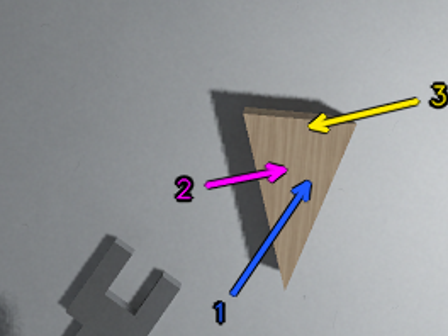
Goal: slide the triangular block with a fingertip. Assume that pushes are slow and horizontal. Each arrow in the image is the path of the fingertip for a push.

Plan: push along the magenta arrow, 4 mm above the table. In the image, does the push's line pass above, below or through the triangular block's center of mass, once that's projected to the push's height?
Through it

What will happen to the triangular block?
It slides along with almost no turn.
